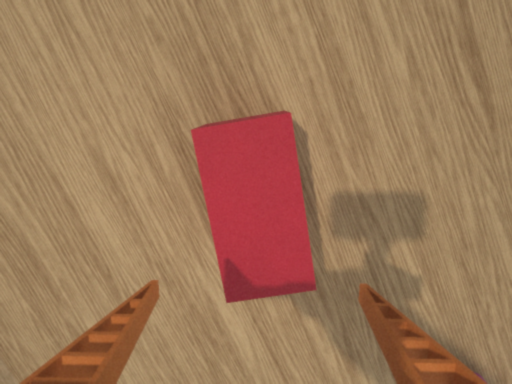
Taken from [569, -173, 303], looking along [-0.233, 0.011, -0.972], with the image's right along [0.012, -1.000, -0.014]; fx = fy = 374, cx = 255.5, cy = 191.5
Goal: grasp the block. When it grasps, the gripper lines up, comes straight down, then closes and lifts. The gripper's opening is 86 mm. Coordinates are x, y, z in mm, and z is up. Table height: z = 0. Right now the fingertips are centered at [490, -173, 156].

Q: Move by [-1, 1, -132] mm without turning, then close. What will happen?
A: It's held firmly, and lifts cleanly.

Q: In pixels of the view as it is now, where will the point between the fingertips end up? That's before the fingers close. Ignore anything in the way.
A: [258, 208]

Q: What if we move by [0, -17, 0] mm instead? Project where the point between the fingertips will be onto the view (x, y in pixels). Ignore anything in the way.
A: [299, 291]

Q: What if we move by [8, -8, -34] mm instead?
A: [275, 244]
